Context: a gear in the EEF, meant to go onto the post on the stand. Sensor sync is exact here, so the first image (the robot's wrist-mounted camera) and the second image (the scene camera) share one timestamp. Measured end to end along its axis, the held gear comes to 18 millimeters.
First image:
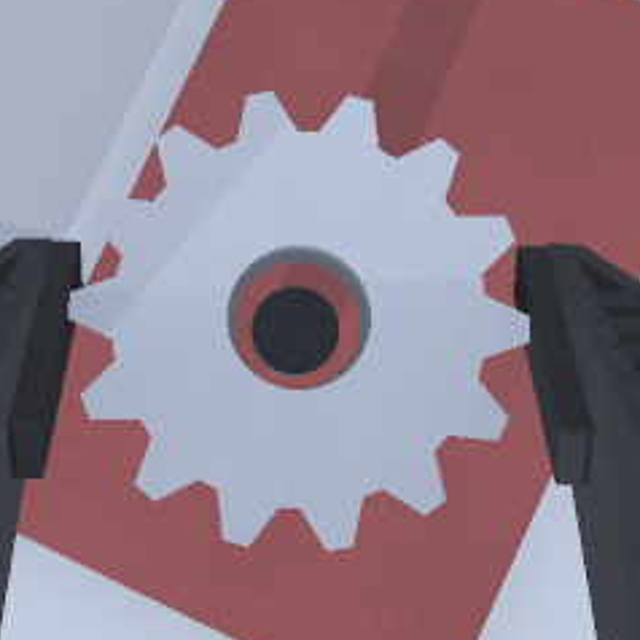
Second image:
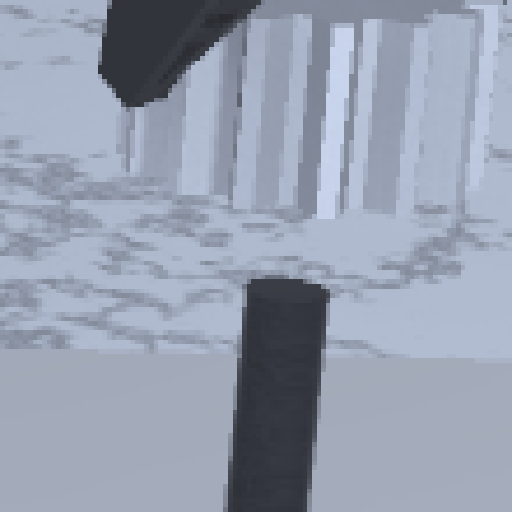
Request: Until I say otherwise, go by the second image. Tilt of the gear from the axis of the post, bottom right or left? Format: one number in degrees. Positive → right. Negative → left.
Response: 0
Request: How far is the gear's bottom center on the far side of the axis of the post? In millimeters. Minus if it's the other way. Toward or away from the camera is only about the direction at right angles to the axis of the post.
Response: 0.0
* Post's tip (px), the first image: (295, 330)
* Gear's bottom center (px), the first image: (296, 325)
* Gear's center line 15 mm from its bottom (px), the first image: (298, 319)
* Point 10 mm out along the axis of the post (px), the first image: (296, 326)
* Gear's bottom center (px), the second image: (299, 168)
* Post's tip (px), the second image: (287, 289)
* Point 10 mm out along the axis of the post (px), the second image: (297, 190)
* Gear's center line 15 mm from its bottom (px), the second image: (313, 15)
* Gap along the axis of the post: 12.2 mm
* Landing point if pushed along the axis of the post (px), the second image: (287, 289)
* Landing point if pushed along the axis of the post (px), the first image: (295, 330)
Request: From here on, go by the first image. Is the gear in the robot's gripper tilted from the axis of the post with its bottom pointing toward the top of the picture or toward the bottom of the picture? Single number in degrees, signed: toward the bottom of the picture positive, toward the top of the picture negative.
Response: 0
